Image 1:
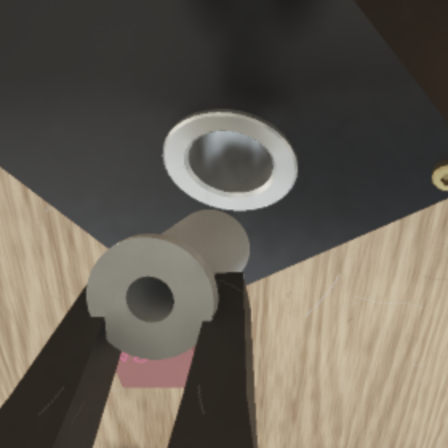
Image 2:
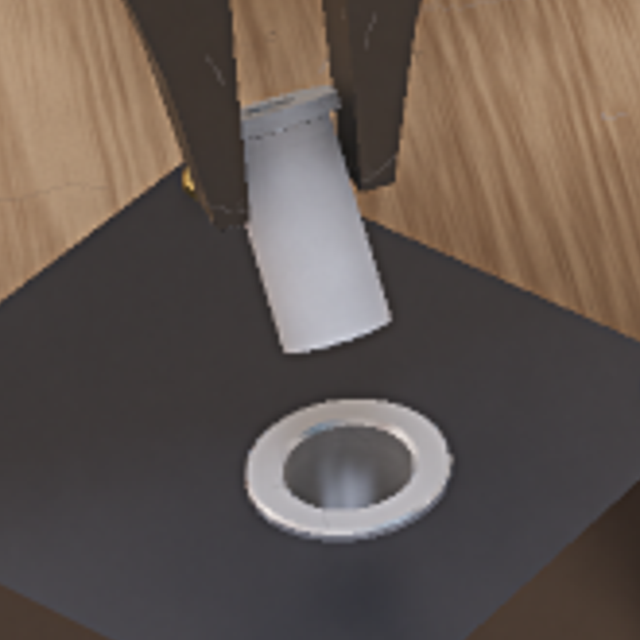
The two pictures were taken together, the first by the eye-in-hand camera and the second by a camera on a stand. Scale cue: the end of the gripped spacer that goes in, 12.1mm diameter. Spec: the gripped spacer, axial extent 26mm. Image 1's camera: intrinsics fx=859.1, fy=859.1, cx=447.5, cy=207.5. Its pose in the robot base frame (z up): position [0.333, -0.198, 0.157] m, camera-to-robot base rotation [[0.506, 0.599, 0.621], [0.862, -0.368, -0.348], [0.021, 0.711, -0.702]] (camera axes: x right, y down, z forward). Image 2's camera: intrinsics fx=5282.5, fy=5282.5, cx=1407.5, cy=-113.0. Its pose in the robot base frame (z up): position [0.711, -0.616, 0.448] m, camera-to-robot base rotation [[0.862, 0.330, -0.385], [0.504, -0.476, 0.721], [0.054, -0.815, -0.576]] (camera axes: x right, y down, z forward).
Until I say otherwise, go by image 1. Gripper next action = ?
Tilt the gripped spacer's rear end 13 deg right and 31 deg away from the camera, pivoting on its tip. Then push it straight in.
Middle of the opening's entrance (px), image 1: [230, 165]
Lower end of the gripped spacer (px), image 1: [211, 247]
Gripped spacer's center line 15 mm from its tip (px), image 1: [179, 274]
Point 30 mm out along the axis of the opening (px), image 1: [198, 303]
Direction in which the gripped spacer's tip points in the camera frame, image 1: [0.03, -0.21, 0.98]
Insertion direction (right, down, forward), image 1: [-0.02, -0.71, 0.70]
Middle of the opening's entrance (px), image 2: [348, 463]
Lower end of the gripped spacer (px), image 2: [337, 334]
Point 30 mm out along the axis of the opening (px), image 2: [331, 256]
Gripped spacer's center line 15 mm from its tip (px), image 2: [298, 205]
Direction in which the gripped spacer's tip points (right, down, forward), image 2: [0.26, 0.96, 0.12]
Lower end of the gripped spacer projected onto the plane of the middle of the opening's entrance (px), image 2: [348, 463]
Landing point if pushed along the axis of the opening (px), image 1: [230, 165]
